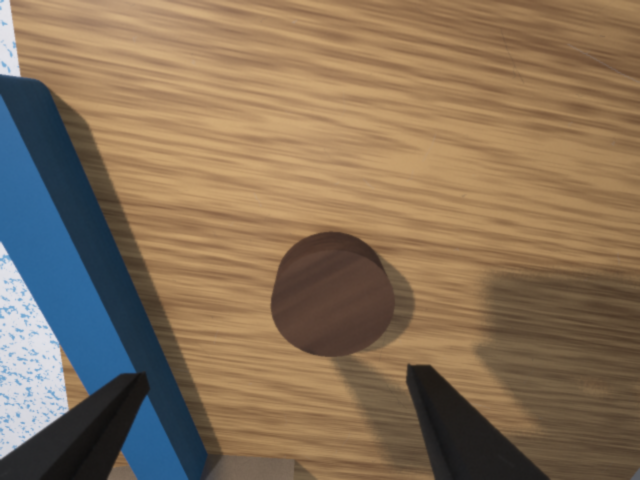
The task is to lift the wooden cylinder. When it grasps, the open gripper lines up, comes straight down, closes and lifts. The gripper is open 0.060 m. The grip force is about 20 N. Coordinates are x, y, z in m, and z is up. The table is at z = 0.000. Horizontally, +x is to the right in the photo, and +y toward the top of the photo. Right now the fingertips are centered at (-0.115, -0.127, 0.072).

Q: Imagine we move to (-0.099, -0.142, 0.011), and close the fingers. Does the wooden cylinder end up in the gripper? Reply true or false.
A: true

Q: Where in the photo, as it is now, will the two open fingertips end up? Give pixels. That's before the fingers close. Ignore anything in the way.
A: (262, 295) and (401, 291)

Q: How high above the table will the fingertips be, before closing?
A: 0.011 m

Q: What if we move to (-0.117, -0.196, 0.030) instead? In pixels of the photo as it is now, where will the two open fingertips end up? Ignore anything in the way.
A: (220, 427) and (359, 423)

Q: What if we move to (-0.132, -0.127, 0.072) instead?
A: (71, 380) and (330, 373)

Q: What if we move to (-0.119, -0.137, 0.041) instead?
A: (185, 329) and (364, 324)

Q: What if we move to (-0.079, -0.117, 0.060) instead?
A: (304, 310) and (534, 303)
